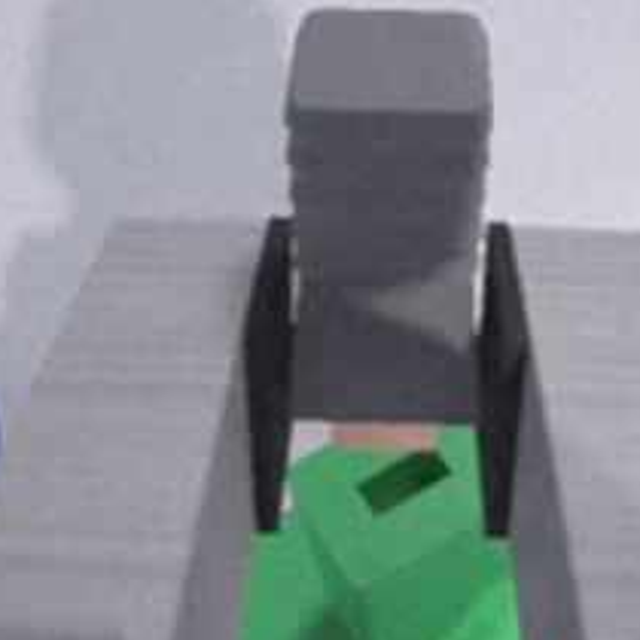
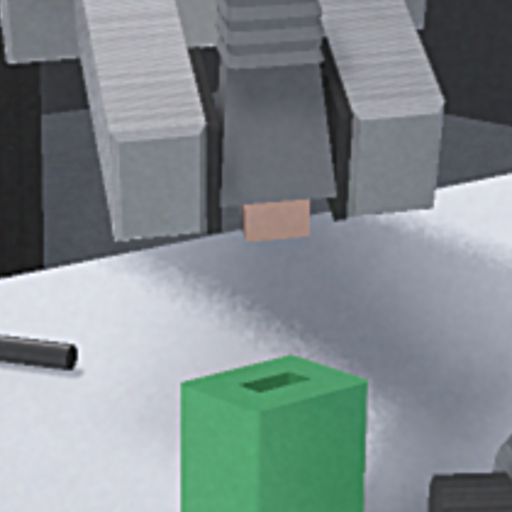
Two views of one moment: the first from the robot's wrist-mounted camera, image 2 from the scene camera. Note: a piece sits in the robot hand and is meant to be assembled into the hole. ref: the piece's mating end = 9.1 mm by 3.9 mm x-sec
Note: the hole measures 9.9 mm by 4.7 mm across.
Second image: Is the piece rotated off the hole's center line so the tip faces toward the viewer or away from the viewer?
away

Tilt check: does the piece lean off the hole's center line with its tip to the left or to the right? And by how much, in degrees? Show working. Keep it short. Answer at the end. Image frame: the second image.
Tip at [275, 234]
30 mm back along its center line: [268, 27]
If it were straight, that would be at [279, 19]
The difference has a component of 10.3 px to the left
At about 7.41 px/mm, that's 10.3 / 7.41 = 1.4 mm
Its tail end leans asin(1.4 / 30) = 3° that way, so its tip points to the right
Answer: right, 3°

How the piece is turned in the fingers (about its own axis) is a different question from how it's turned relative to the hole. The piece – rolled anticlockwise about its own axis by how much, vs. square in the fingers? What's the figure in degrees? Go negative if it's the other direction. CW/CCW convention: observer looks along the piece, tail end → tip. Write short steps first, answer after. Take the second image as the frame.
Across its tip, its midline runs from [245, 236] to [305, 231]
Square in the fingers, that would run from [245, 237] to [305, 231]
So it's rolled about 0°
Answer: 0

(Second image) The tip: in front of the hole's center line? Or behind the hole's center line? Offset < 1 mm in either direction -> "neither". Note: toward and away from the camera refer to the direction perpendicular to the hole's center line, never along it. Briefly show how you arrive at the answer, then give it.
The second image: tip at [275, 234], hole at [274, 382]
The first image: tip at [384, 432], hole at [403, 479]
Let g be the gap along the axis, d the offset away from the second image's camera, and s the offset to the right in the second image
s ≈ -0.2 mm
In the second image it looks 20.9 mm out along the axis: 0.95 g + 0.31 d = 20.9
In the first image it looks 4.5 mm out along the axis: 0.42 g - 0.87 d + 0.27 s = 4.5
Solving: g = 20.5 mm, d = 4.7 mm
Answer: behind

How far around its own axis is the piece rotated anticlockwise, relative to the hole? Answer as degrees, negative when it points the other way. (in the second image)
-32

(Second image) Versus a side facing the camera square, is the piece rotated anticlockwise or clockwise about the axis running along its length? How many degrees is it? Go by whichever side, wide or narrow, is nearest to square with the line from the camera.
anticlockwise, 9°
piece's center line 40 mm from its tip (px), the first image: [390, 69]
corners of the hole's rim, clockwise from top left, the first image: [354, 485], [430, 441], [453, 473], [376, 518]
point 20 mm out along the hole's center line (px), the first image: [392, 390]
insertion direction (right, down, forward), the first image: [0.04, 0.50, 0.87]
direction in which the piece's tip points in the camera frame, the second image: [0.01, 0.89, 0.45]
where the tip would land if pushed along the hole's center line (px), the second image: [273, 372]
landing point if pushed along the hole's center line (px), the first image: [397, 518]

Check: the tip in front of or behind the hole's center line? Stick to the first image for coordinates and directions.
in front

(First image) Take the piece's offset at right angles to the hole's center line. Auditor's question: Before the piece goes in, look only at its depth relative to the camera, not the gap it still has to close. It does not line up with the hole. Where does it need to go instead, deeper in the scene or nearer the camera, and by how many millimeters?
Deeper in the scene, 4.4 mm
